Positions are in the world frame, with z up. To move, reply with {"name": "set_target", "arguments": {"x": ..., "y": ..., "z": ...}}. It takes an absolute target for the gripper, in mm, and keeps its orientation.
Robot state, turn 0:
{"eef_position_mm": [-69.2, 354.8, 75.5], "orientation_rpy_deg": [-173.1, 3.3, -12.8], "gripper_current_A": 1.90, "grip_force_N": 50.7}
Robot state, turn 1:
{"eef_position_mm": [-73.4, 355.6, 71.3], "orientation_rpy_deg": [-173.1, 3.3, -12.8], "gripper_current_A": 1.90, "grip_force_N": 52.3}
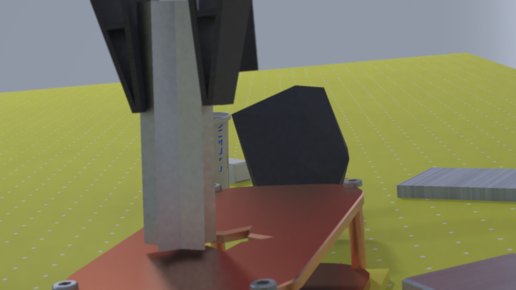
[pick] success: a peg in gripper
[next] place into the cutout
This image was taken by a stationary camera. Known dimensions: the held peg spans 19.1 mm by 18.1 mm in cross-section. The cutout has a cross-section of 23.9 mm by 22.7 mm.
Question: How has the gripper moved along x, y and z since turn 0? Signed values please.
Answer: [-4.2, 0.8, -4.2]
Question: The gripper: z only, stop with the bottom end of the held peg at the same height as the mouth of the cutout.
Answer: {"name": "set_target", "arguments": {"x": -73.4, "y": 355.6, "z": 69.7}}
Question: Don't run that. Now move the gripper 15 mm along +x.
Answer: {"name": "set_target", "arguments": {"x": -58.4, "y": 355.6, "z": 71.3}}
